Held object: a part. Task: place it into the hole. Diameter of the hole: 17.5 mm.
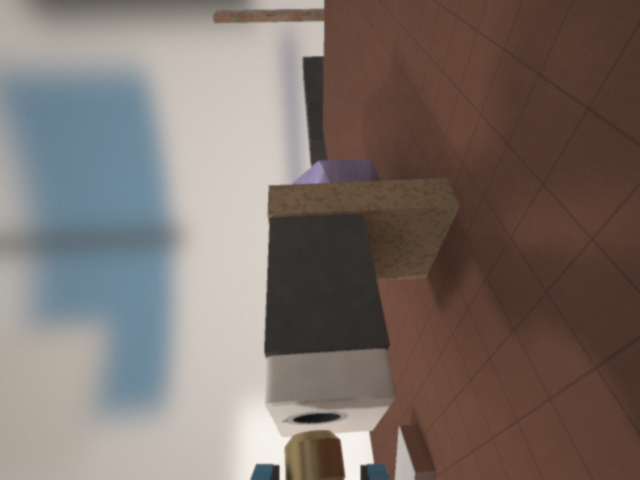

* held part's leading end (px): [311, 434]
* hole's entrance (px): [316, 418]
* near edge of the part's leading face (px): [311, 430]
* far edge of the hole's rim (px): [316, 423]
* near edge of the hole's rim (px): [316, 412]
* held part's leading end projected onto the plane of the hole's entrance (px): [310, 406]

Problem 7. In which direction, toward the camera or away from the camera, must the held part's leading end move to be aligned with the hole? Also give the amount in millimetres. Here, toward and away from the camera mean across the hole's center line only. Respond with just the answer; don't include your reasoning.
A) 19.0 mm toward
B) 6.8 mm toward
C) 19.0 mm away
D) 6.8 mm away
C

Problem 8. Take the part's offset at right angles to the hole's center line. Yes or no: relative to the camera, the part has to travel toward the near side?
No

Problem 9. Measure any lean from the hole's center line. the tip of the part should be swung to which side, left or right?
right

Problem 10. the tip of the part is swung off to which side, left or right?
left
